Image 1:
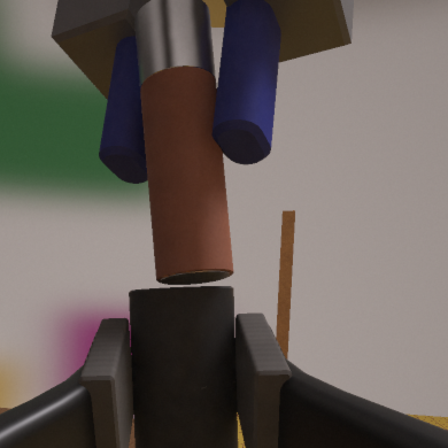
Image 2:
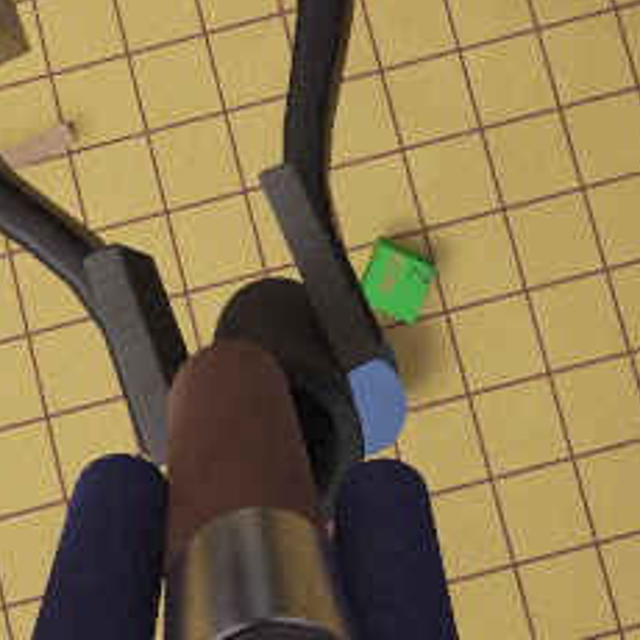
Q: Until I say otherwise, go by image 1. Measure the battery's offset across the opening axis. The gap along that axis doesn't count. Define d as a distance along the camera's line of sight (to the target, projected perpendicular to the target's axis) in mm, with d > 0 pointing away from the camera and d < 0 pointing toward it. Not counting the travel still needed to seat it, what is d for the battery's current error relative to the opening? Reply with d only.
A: -8.3
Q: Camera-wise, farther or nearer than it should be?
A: Nearer
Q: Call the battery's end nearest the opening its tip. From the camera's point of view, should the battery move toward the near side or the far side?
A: Toward the far side.
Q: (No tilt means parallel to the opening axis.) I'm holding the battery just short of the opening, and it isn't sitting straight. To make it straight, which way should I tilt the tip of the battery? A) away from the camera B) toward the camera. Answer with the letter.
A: A
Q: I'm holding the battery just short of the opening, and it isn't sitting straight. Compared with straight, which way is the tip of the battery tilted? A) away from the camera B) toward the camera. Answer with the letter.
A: B
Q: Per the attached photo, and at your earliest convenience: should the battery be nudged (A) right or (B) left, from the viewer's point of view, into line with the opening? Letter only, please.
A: B
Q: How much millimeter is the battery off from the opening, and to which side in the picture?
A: 2.8 mm to the right
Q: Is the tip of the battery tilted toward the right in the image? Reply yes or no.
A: yes
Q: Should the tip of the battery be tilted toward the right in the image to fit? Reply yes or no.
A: no
